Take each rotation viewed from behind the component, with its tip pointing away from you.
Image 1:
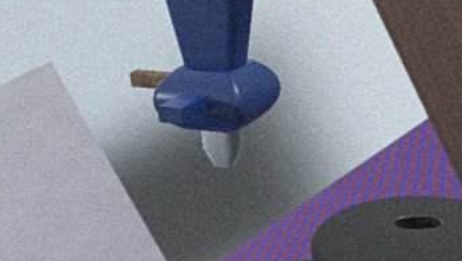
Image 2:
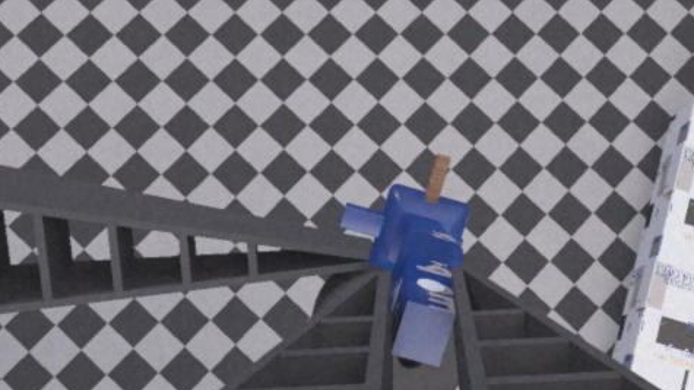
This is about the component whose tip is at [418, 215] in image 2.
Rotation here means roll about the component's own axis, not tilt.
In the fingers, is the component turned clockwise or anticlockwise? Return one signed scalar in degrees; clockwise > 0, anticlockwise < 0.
19

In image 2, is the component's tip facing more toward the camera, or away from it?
Away
